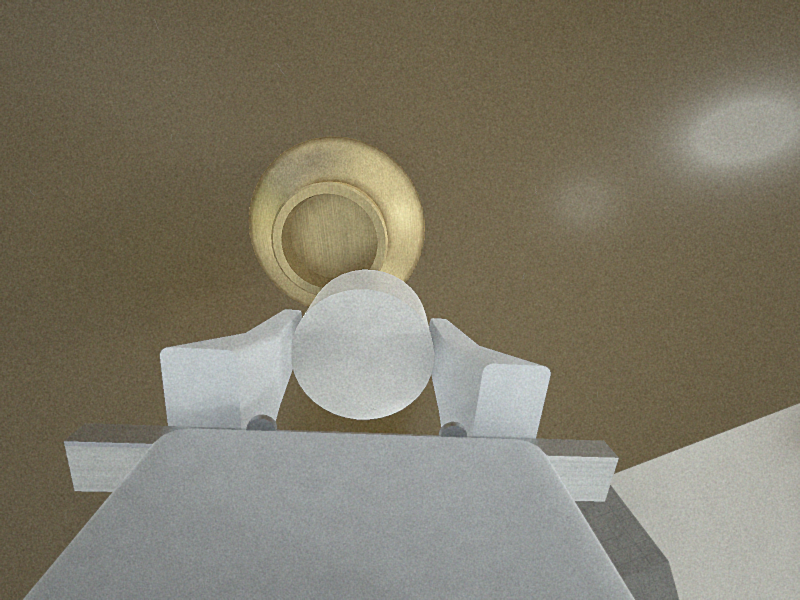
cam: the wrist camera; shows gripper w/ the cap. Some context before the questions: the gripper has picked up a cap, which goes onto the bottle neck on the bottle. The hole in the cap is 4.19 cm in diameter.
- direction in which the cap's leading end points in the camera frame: [-0.02, -0.30, 0.95]
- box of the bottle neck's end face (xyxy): [273, 185, 385, 296]

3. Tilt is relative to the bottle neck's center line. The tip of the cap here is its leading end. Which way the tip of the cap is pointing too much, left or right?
It points too much to the right.

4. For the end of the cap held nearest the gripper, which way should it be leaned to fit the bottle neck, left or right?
right
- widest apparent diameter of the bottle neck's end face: 115 px
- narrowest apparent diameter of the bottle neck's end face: 109 px

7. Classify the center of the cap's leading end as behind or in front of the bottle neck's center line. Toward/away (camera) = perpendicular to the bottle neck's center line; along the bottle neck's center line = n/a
behind
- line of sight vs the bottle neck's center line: 12°
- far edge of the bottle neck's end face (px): [318, 294]

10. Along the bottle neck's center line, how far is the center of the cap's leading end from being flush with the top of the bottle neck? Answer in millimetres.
Can't tell exactly when looking along the axis: about 0 to 10 mm. A look from the side would settle it.
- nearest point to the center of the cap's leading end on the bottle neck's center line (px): [329, 243]
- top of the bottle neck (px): [329, 243]
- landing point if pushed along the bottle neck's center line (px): [367, 325]
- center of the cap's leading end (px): [367, 327]
